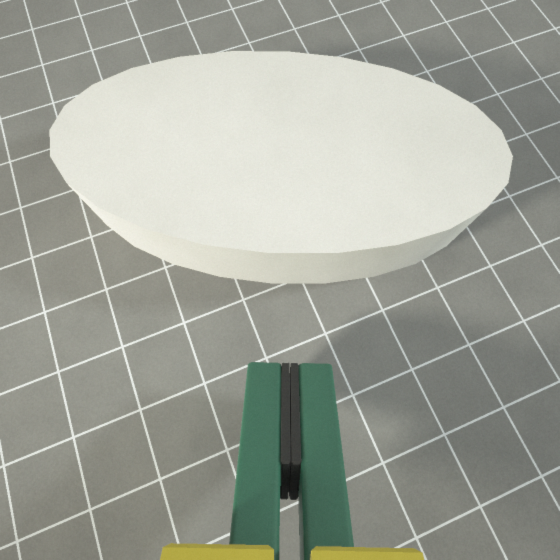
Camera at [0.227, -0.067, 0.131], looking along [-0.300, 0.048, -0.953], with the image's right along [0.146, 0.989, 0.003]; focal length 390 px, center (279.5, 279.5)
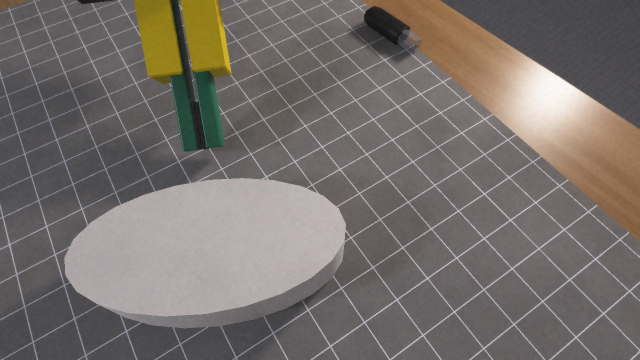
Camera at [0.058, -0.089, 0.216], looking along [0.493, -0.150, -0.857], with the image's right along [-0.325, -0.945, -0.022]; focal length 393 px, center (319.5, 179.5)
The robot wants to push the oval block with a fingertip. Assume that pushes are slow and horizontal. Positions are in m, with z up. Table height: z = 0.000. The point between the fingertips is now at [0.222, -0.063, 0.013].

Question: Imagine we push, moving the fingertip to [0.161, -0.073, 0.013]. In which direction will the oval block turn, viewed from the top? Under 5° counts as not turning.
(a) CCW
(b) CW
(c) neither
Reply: b

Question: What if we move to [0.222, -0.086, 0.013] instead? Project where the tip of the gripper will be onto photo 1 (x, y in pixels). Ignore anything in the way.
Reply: [209, 396]
